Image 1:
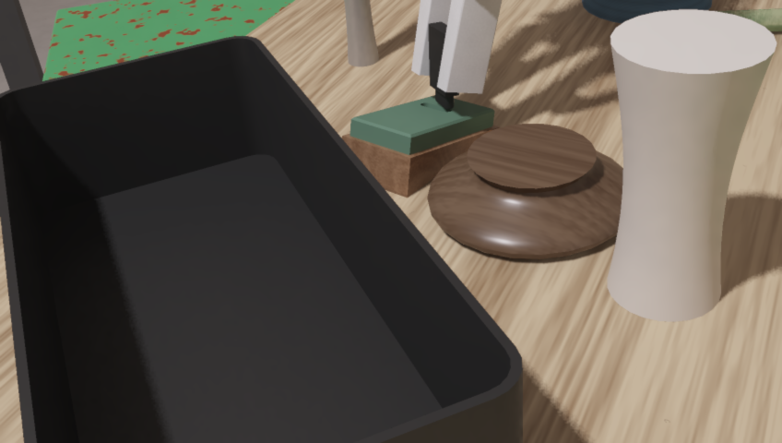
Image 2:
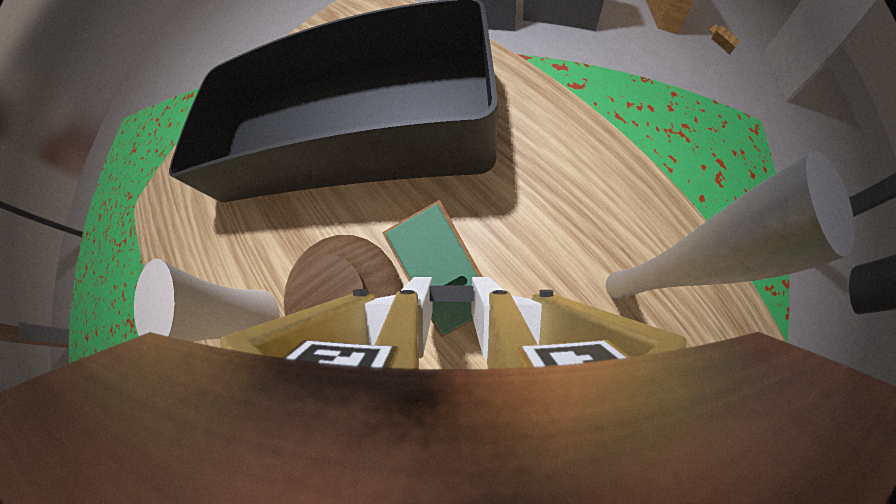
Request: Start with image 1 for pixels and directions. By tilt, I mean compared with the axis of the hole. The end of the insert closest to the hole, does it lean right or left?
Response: It leans right.
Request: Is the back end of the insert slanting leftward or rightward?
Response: It slants leftward.
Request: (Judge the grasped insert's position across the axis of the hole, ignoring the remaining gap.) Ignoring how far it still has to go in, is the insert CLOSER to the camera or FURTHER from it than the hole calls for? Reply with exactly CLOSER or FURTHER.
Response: FURTHER
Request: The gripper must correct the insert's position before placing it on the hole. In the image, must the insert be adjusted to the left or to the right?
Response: To the left
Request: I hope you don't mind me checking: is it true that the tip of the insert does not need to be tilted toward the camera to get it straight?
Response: No
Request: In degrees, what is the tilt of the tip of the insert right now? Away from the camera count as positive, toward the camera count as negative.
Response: +6°
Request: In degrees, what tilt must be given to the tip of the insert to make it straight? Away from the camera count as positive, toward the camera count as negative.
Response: -6°
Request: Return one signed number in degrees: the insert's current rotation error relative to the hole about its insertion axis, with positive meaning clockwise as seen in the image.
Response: 29
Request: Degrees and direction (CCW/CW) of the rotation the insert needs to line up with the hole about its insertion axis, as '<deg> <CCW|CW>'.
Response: 29 CCW
